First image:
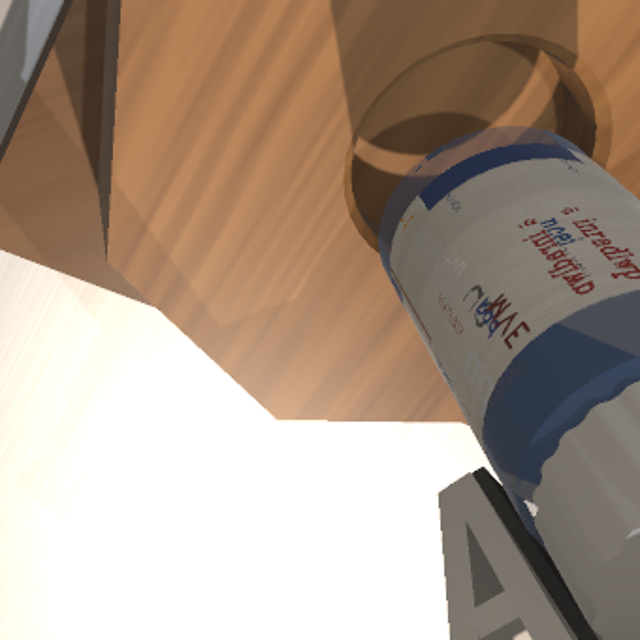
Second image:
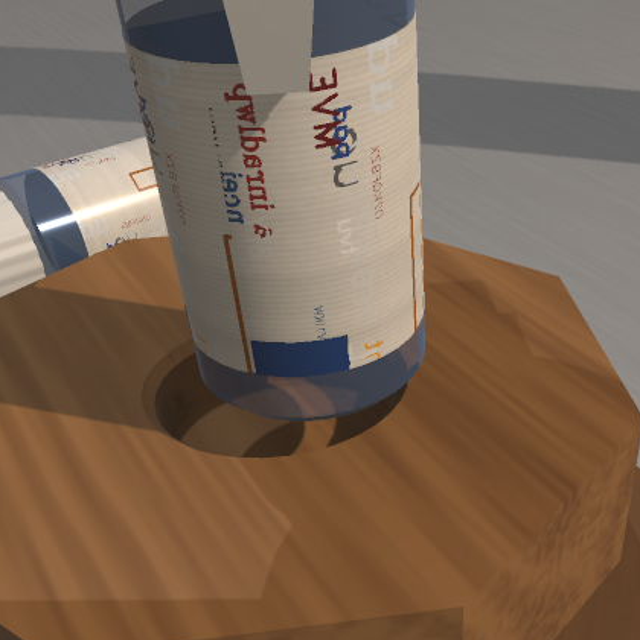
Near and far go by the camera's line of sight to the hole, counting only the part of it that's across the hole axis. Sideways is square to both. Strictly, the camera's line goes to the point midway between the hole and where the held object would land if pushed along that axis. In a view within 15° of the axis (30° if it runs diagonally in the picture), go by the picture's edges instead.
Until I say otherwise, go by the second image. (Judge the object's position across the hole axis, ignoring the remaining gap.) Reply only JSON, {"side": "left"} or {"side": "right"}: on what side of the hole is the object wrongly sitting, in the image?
{"side": "right"}
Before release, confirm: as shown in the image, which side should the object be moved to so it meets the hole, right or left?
Left
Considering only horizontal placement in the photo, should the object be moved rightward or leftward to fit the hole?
It should be moved leftward.
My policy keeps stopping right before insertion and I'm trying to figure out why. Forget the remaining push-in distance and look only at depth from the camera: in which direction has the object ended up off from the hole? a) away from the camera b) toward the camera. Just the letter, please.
b
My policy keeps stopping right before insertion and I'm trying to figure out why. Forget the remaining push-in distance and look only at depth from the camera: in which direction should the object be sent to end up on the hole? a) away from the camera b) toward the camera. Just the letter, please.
a
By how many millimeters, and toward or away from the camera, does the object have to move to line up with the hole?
4.3 mm away from the camera.
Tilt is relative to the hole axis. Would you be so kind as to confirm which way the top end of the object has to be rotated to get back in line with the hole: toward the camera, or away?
Away
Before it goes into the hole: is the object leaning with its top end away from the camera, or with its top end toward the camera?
toward
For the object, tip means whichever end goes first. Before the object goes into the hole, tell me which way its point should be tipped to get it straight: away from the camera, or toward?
Toward
